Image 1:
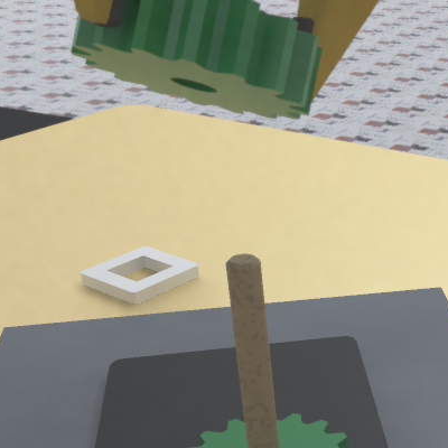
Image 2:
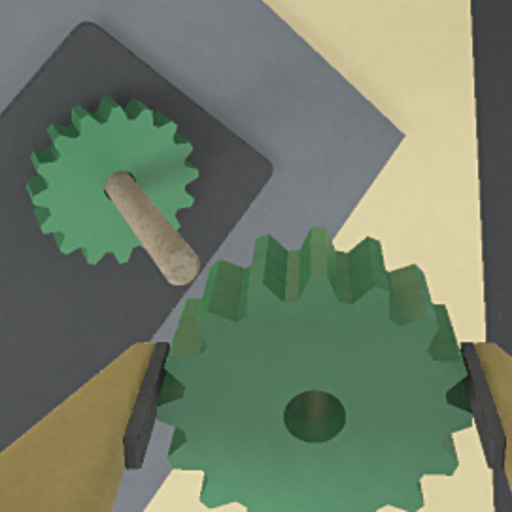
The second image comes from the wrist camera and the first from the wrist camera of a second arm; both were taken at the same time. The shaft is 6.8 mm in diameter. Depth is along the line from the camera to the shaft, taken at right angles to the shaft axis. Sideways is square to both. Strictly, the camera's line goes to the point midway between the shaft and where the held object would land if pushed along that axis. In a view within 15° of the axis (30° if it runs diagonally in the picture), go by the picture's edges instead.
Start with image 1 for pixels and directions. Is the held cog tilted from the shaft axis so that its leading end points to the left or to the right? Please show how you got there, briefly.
Leading end at (193, 85)
10 mm back along its center line: (205, 29)
If it were straight, that would be at (186, 26)
The difference has a component of 18.3 px to the right
At about 6.02 px/mm, that's 18.3 / 6.02 = 3.0 mm
Its tail end leans asin(3.0 / 10) = 17° that way, so its leading end points to the left
Answer: left

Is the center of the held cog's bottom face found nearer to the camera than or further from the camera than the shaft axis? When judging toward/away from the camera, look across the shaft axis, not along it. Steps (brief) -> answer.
Image 1: leading end at (193, 85), shaft at (242, 258)
Image 2: leading end at (314, 353), shaft at (184, 269)
Let g be the gap along the axis, d the offset away from image 1's camera, and s the offset to the right in image 1
s ≈ -5.1 mm
In image 1 it looks 30.9 mm out along the axis: 0.92 g + 0.4 d + 0.01 s = 30.9
In image 2 it looks 7.2 mm across the axis (right is positive): -0.95 d - 0.31 s = 7.2
Solving: g = 36.2 mm, d = -5.9 mm
Answer: nearer

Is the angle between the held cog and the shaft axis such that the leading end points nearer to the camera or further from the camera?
nearer
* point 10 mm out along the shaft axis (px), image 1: (237, 211)
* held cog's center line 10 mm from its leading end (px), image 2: (314, 405)
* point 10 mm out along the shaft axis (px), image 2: (202, 293)
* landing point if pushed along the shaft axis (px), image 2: (223, 254)
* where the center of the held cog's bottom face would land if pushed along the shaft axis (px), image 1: (217, 273)
